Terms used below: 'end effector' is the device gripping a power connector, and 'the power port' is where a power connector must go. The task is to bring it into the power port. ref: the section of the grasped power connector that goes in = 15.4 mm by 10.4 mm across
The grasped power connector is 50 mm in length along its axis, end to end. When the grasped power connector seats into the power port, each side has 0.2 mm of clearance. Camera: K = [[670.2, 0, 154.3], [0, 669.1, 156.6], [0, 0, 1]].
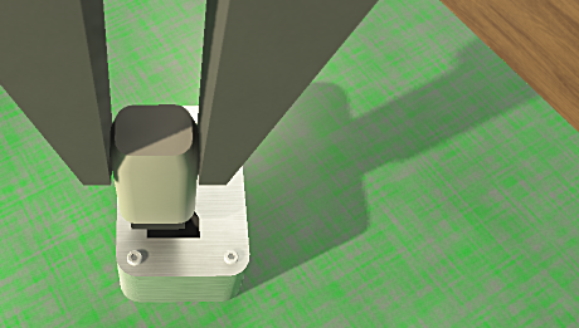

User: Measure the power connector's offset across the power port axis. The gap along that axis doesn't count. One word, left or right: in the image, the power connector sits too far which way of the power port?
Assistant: left

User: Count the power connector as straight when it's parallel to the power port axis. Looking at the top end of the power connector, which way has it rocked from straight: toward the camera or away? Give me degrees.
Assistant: Toward the camera, 3°

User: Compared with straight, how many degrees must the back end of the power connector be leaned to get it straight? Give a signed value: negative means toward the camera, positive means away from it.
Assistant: +3°

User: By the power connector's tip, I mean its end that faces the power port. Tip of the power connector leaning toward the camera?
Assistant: No
